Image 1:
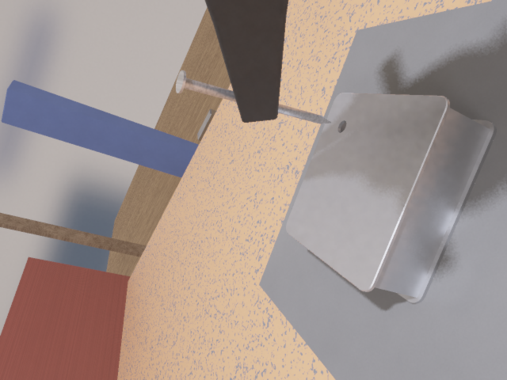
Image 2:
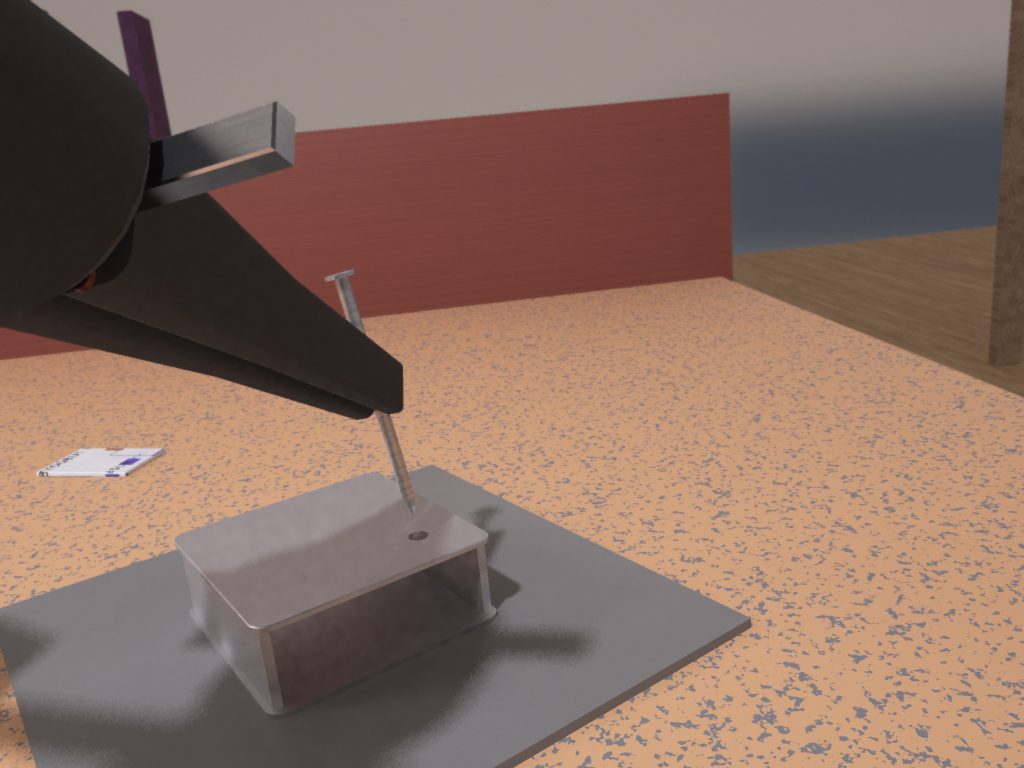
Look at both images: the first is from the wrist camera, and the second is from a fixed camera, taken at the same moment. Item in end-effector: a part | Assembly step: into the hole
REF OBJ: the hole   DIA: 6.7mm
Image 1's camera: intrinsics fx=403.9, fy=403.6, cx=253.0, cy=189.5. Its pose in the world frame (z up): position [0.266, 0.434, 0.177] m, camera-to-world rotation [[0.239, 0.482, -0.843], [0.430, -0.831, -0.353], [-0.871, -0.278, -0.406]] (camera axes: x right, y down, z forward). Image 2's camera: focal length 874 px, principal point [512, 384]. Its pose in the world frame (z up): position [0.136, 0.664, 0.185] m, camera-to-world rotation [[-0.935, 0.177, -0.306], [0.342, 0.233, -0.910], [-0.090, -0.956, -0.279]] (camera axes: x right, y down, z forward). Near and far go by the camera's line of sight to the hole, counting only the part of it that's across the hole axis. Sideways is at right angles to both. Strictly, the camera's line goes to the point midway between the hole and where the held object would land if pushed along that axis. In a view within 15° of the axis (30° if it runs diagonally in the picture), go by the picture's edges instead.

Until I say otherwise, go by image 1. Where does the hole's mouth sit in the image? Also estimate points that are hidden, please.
[342, 126]
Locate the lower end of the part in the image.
[330, 122]
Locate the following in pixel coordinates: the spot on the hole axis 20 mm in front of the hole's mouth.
[310, 112]
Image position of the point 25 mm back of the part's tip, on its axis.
[290, 111]
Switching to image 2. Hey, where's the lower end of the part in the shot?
[414, 515]
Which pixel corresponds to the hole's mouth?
[418, 535]
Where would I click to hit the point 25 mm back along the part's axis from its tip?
[392, 443]
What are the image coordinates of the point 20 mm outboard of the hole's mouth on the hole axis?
[410, 478]
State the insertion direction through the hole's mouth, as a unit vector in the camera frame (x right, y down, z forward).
[0.09, 0.96, 0.28]
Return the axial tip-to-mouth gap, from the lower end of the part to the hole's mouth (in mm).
7.3
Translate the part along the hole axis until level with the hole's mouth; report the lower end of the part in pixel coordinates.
[417, 535]
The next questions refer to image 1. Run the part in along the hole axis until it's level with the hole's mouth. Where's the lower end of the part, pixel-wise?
[342, 127]
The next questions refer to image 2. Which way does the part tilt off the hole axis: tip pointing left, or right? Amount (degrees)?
9° right
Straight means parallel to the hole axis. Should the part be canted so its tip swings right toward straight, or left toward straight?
Left
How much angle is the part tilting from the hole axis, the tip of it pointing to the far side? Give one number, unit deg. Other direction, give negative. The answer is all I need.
-4
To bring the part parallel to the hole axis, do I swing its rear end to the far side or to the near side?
Near side
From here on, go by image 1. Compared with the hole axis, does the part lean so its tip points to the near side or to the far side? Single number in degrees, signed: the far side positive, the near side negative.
+7
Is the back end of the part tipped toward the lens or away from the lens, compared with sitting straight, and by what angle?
Toward the lens, 7°
